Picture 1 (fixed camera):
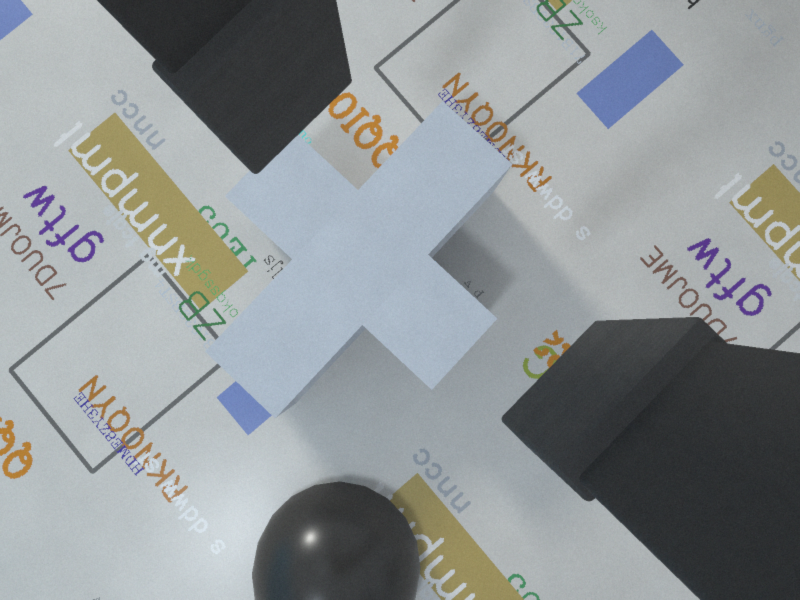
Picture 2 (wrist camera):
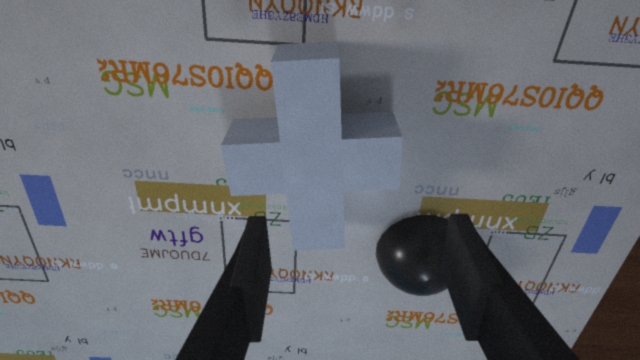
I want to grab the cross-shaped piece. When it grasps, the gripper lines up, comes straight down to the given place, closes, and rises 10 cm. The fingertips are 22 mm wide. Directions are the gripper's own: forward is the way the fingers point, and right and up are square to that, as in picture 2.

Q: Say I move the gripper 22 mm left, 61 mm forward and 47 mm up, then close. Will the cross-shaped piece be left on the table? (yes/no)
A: yes

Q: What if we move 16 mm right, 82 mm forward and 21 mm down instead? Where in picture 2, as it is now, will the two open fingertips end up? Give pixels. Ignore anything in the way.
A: [319, 175] and [430, 173]

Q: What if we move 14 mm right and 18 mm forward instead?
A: [310, 213] and [469, 211]
